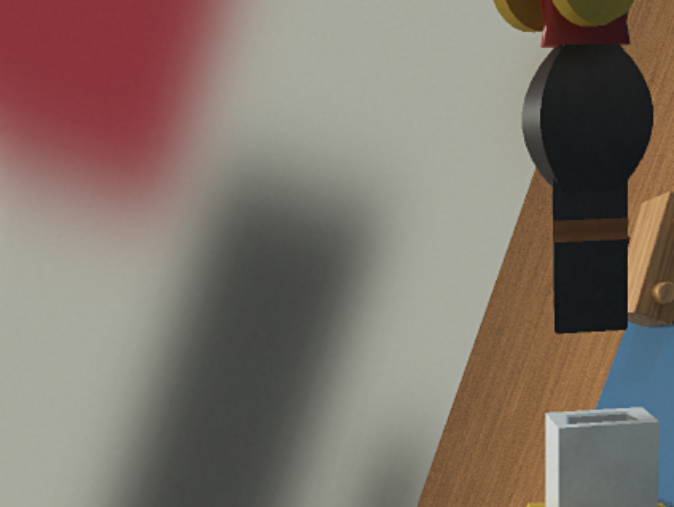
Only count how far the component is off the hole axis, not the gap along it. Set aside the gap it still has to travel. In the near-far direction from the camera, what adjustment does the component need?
Move it farther from the camera.
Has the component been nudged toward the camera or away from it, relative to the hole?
Toward it
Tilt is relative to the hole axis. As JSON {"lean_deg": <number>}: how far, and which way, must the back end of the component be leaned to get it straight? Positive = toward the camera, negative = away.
{"lean_deg": 2}
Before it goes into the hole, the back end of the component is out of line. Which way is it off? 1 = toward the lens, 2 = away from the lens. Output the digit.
2
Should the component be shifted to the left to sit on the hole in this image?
No
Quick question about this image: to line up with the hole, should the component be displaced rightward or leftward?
It should be displaced rightward.
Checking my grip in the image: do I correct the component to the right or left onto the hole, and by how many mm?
Right, 1.7 mm
